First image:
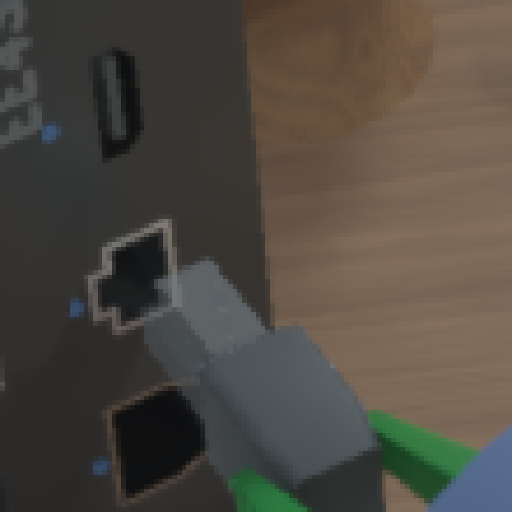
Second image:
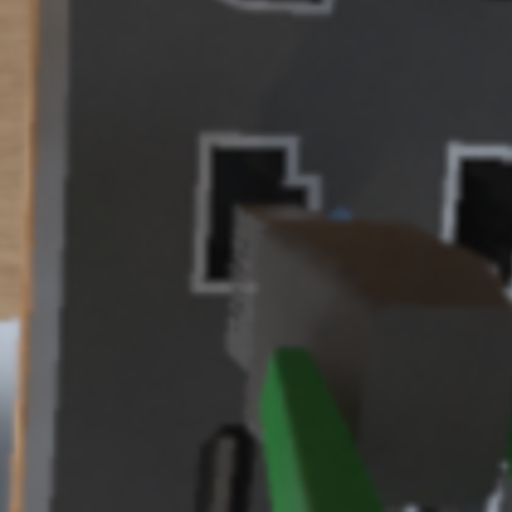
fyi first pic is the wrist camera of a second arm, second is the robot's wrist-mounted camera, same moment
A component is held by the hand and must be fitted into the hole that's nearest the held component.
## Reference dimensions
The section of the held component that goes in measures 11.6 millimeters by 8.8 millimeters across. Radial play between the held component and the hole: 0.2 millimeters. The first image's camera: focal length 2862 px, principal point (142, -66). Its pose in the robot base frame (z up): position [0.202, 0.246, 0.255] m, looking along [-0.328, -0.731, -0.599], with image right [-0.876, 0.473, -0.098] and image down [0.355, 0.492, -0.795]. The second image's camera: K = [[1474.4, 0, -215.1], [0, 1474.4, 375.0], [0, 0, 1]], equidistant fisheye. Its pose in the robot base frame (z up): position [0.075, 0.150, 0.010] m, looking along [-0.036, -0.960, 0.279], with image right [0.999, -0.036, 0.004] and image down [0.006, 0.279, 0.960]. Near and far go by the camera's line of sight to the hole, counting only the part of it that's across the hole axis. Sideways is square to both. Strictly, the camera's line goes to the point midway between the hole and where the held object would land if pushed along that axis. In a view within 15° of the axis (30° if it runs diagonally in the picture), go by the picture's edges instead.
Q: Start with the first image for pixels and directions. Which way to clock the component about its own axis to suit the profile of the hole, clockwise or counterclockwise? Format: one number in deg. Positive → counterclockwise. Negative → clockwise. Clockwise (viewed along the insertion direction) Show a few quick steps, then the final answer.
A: Across its leading end, its midline runs from (150, 322) to (221, 291)
Matched to the hole, that would run from (150, 322) to (221, 291)
So it's rolled about 0°
So: 0
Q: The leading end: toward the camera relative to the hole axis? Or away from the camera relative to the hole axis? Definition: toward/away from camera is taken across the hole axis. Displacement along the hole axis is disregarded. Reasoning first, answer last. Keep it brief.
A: The first image: leading end at (186, 306), hole at (141, 277)
The second image: leading end at (270, 279), hole at (245, 215)
Let g be the gap along the axis, d the offset away from the first image's camera, and s the offset to the right in the first image
s ≈ 1.8 mm
In the first image it looks 5.6 mm out along the axis: 0.75 g + 0.67 d = 5.6
In the second image it looks 4.4 mm out along the axis: 0.32 g - 0.76 d - 0.56 s = 4.4
Solving: g = 10.0 mm, d = -2.9 mm
So: Toward
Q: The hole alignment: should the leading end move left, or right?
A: Left
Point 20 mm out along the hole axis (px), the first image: (228, 384)
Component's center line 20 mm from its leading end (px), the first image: (275, 420)
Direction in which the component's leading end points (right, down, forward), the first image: [-0.45, -0.50, 0.74]
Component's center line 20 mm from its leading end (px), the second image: (357, 345)
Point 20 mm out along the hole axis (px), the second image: (317, 263)
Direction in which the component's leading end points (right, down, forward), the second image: [0.01, -0.28, 0.96]
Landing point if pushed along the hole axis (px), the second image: (237, 253)
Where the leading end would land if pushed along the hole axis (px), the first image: (142, 253)
